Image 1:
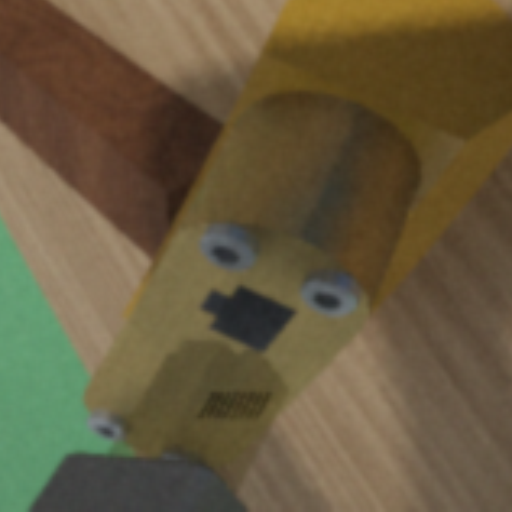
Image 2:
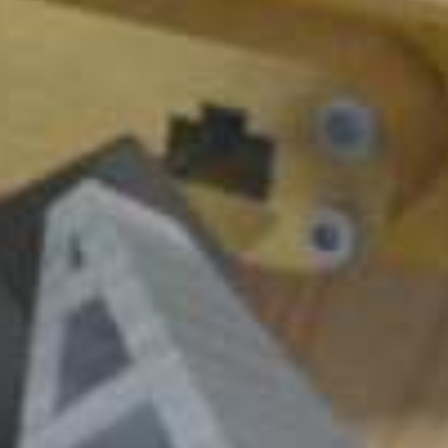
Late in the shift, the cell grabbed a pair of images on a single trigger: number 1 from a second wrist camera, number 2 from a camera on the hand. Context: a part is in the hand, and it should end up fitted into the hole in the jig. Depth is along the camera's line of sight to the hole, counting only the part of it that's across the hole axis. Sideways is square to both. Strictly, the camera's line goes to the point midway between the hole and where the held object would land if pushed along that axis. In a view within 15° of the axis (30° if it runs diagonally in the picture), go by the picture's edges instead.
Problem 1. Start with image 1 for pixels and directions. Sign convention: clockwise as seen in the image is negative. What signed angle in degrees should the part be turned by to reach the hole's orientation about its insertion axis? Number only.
42
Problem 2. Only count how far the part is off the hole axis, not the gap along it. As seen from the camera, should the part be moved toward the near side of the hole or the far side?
far
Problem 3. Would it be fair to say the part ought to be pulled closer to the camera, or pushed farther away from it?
pushed
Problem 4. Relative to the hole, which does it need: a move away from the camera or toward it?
away
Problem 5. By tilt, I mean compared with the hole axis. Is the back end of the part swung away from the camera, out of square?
No
